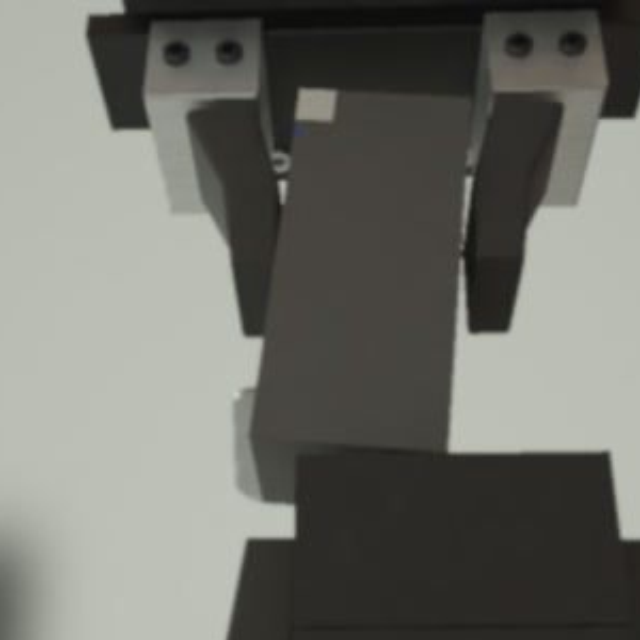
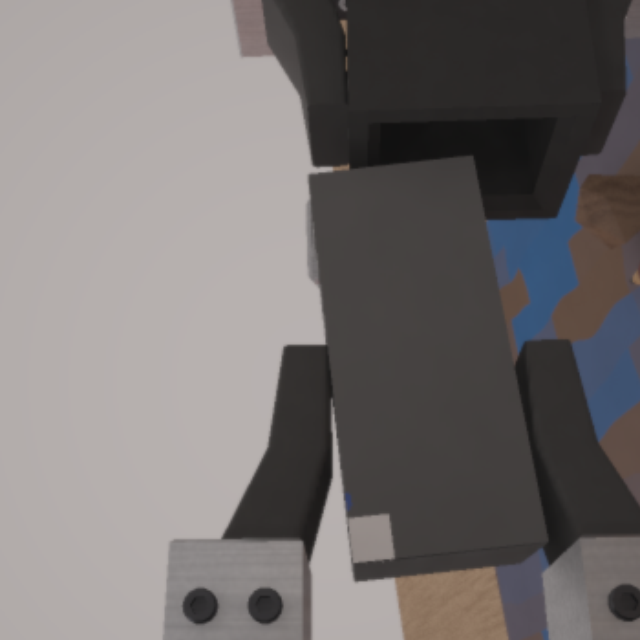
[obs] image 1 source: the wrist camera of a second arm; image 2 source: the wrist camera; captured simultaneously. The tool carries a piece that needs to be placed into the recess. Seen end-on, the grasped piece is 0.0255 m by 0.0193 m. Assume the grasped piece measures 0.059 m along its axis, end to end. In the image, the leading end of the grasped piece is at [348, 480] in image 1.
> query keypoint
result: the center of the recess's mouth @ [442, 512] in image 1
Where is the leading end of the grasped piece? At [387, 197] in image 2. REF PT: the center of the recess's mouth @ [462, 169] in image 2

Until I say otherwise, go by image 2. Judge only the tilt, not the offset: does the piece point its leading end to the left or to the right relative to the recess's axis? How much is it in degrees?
5 degrees left
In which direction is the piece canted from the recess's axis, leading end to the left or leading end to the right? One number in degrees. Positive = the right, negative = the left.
-5
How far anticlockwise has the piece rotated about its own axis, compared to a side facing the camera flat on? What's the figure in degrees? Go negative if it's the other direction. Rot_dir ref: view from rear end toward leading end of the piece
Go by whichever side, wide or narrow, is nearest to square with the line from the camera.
-7
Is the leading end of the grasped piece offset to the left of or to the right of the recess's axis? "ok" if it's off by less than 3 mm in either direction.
left
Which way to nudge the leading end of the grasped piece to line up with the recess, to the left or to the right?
right
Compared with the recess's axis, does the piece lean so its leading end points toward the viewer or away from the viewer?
toward
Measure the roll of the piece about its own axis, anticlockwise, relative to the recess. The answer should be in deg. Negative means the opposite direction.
0
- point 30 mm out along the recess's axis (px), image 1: [433, 327]
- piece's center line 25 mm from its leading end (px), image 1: [364, 325]
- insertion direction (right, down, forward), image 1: [0.00, 0.92, -0.40]
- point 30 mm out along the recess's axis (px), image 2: [475, 335]
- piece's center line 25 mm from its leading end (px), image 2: [409, 338]
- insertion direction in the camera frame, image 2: [0.00, -0.93, 0.37]
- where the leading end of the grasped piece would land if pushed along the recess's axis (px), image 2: [386, 172]
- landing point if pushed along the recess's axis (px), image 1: [348, 513]
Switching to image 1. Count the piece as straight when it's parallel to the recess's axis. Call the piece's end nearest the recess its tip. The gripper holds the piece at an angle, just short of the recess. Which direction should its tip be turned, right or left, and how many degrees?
Right, 6 degrees
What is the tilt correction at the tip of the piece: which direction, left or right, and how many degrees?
Right, 6°
